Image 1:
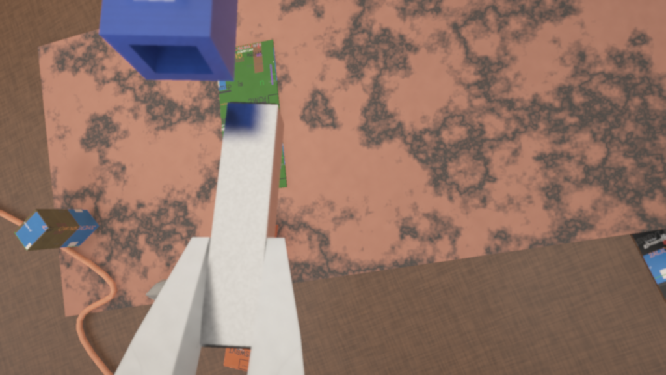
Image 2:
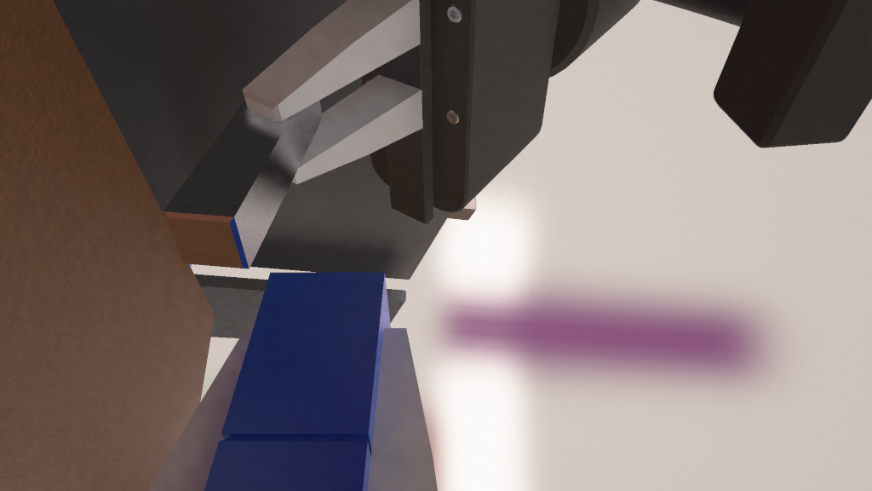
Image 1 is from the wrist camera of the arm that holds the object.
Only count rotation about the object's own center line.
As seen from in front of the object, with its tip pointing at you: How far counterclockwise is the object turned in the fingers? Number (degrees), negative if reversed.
-2
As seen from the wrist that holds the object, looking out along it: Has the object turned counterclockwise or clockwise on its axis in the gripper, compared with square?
Counterclockwise
